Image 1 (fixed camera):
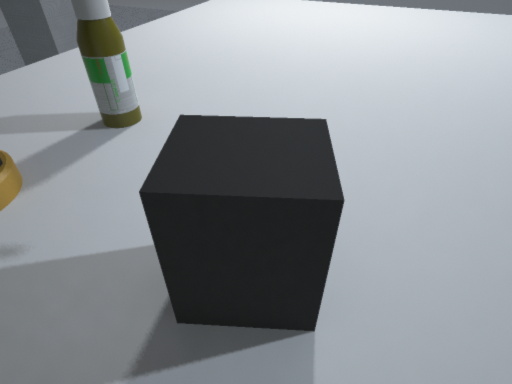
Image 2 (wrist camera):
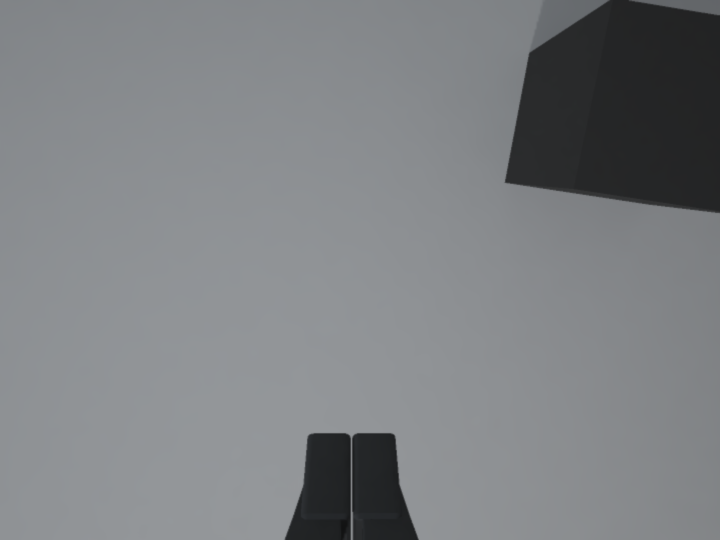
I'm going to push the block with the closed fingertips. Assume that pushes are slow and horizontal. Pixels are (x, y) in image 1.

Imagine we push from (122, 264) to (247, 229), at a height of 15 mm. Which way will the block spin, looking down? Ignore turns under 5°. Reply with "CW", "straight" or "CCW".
CW
